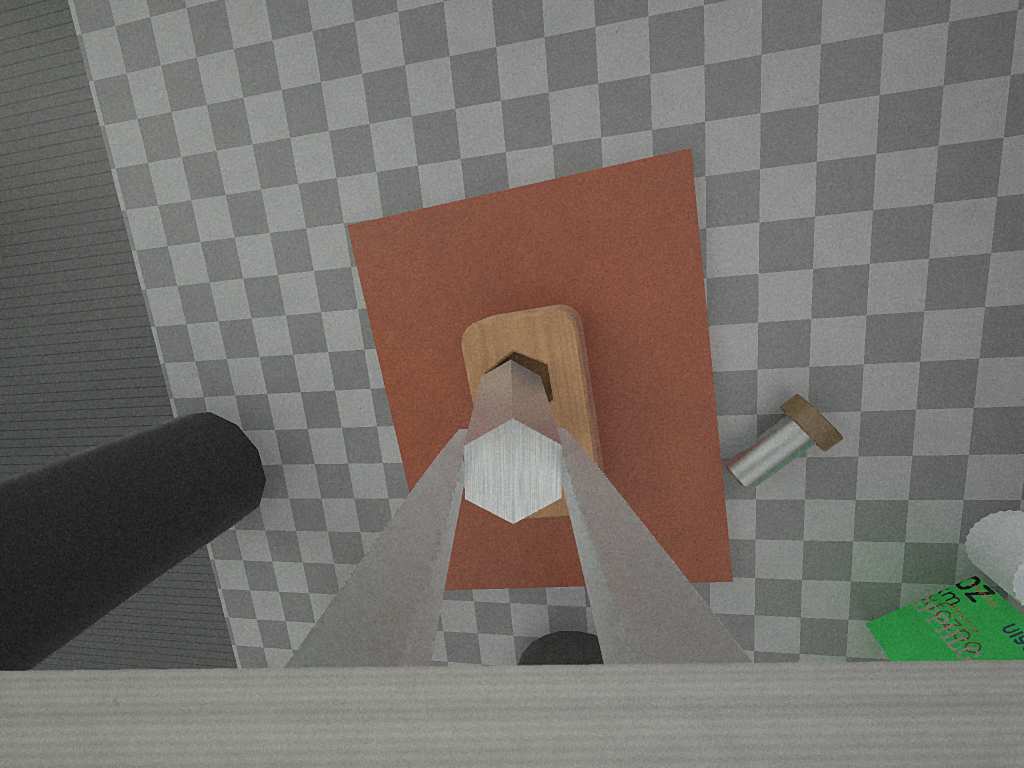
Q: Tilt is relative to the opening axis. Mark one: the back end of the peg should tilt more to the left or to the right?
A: left
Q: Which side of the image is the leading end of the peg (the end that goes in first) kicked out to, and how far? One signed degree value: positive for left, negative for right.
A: 12.0°
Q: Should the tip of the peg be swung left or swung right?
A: It should be swung right.
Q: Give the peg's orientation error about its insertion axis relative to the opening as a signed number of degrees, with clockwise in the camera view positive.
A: 9.8°
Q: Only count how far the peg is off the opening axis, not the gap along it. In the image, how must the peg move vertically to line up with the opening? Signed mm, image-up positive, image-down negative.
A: +2.3 mm
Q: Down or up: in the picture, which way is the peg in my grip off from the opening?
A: down
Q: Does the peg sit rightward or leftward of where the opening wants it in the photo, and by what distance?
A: Leftward, 3.4 mm
